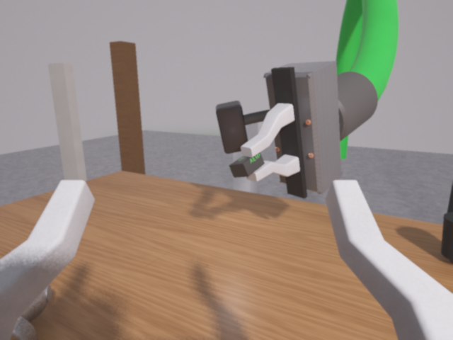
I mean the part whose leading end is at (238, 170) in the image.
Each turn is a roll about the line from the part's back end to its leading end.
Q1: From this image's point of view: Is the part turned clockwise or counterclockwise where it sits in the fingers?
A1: counterclockwise
